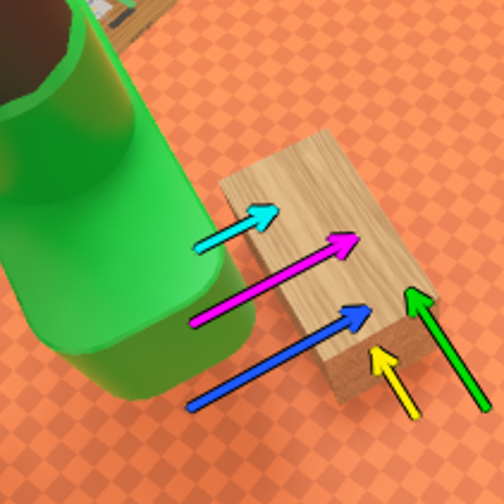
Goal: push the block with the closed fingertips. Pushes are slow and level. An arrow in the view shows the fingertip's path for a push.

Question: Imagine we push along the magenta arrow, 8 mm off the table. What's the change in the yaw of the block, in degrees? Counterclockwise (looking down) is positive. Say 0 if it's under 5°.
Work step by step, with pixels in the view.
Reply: The push goes from (193, 323) to (353, 238).
In the view, it goes mostly right.
The center of mass is at (333, 269). Projected to the push's height, it's at (339, 290).
The push's line passes above the center of mass.
Pushing right, above the center of mass, turns it clockwise.
Answer: -27
